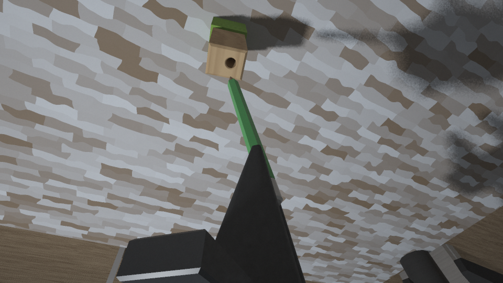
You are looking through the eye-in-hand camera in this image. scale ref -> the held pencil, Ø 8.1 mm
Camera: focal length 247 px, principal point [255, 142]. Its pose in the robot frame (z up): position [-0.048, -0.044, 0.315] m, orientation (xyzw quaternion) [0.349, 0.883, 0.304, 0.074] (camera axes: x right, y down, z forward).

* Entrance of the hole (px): [231, 63]

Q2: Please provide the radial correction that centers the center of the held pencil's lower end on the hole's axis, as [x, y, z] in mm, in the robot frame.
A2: [-2.5, -1.8, 0.0]
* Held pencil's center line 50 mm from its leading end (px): [242, 112]
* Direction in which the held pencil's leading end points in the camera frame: [-0.23, -0.63, 0.74]

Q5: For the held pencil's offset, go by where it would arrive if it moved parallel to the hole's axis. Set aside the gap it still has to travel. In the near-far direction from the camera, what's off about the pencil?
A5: It's too far from the camera.
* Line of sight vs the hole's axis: 18.3°

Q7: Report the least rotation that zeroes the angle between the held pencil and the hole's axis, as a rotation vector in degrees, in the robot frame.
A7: [9, 3, 0]
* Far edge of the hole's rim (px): [231, 68]

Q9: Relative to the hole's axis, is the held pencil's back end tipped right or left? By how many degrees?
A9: Right, 8.6°

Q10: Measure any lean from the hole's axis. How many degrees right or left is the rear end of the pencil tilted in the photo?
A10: 8.6° right.
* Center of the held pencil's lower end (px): [230, 77]

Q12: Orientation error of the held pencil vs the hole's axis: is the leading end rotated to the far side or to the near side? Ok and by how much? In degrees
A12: Near side, 3.9°

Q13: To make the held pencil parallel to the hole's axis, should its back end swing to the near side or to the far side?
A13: Near side

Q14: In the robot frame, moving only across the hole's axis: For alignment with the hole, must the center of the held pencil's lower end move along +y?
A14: No

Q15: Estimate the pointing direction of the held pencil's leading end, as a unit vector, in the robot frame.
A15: [0.06, -0.15, -0.99]
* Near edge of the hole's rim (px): [231, 57]
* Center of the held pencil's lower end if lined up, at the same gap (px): [231, 73]
